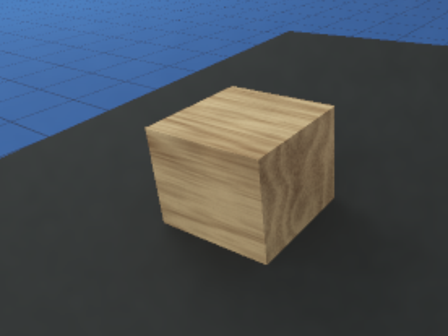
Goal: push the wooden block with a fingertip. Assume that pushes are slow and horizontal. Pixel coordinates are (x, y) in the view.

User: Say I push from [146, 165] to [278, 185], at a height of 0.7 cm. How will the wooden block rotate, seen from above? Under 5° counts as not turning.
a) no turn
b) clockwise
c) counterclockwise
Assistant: b
